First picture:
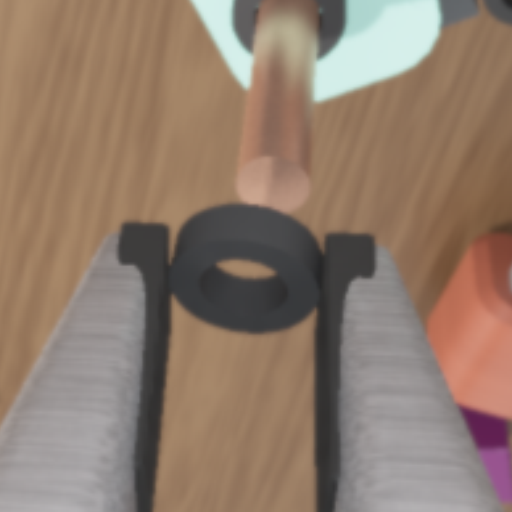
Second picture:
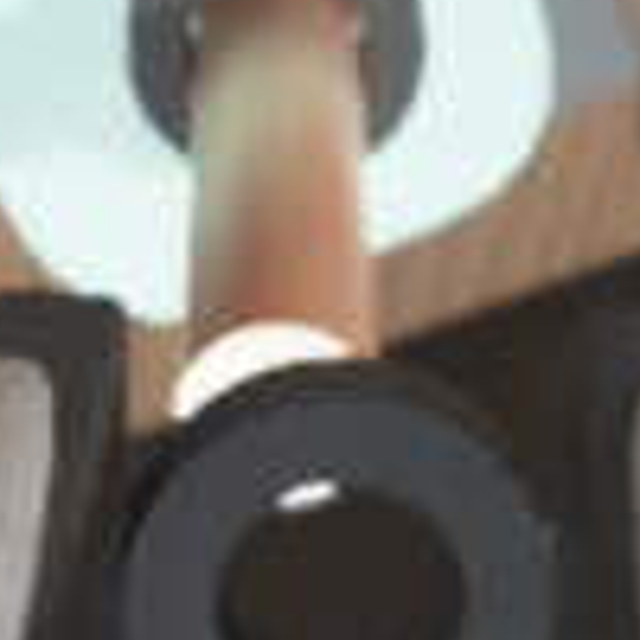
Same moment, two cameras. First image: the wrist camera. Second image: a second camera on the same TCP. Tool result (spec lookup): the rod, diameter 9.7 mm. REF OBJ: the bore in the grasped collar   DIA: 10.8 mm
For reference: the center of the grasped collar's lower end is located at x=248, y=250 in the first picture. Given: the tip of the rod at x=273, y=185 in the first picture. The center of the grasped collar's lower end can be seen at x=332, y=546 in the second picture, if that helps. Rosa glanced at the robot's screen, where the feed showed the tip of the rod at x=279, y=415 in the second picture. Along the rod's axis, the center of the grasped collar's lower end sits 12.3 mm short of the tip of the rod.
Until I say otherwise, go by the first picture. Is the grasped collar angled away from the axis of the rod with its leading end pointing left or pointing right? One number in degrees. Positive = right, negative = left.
2
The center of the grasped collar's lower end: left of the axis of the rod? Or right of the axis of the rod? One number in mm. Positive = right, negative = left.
-2.2
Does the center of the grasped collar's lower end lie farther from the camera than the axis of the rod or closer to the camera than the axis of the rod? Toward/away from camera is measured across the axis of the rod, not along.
Farther
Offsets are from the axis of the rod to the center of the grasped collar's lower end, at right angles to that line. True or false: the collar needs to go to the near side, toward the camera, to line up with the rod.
True
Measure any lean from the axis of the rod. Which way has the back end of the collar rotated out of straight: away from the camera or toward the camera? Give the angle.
Away from the camera, 10°
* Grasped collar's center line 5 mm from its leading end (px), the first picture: x=244, y=282
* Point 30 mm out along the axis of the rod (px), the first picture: x=257, y=352
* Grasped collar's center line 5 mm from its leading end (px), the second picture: x=339, y=593
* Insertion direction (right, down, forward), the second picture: [-0.05, -0.45, 0.89]
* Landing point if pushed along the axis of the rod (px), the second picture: x=327, y=403
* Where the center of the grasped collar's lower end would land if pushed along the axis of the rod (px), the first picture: x=255, y=188
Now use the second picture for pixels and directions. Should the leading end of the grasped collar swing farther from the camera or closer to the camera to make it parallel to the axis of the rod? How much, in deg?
9 degrees closer
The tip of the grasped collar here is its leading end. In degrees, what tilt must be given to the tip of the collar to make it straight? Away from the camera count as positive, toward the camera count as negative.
-9°
